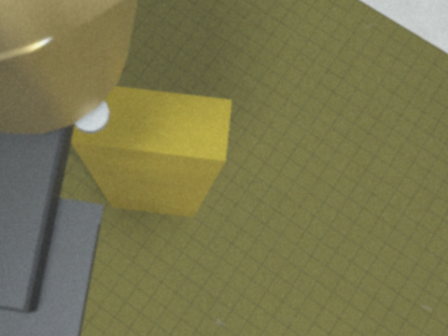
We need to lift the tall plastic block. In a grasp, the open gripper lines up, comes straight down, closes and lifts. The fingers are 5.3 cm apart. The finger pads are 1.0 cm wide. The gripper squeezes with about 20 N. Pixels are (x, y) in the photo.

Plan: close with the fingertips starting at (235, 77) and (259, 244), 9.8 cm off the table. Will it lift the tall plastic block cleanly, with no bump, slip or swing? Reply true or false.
false
